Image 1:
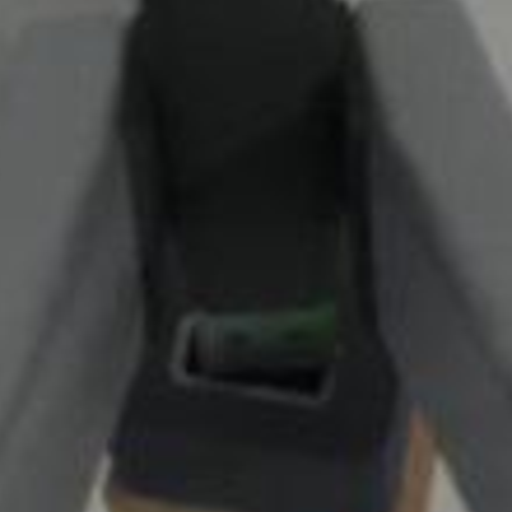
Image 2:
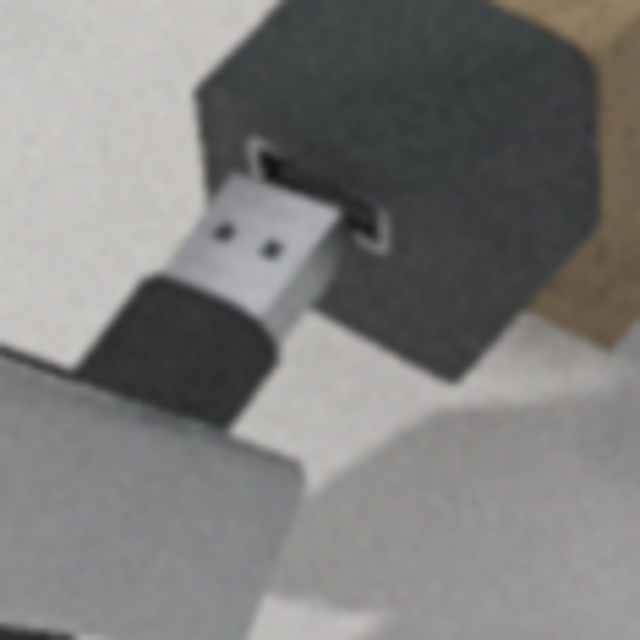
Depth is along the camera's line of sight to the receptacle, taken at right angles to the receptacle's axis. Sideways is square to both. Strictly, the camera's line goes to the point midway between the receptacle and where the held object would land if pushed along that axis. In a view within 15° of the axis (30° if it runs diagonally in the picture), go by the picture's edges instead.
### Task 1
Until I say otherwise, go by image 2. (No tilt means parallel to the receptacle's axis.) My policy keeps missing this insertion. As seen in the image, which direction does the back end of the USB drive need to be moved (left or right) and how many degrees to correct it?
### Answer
Left, 6 degrees
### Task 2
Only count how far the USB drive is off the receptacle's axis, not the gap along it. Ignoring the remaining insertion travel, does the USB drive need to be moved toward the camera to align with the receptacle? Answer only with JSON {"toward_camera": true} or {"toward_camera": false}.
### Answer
{"toward_camera": true}
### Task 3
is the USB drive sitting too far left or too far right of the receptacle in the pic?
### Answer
too far left
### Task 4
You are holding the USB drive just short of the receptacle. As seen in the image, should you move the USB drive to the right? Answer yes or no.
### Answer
Yes
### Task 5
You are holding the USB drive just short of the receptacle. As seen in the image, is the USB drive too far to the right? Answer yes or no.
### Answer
No
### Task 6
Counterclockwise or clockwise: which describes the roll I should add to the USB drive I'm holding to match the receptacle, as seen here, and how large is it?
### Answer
Clockwise, 15°.
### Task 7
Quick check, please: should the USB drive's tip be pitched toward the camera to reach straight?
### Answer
No
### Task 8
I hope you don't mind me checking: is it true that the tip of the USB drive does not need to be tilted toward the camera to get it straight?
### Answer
Yes
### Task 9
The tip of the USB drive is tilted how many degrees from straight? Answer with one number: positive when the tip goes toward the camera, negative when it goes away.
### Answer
+8°
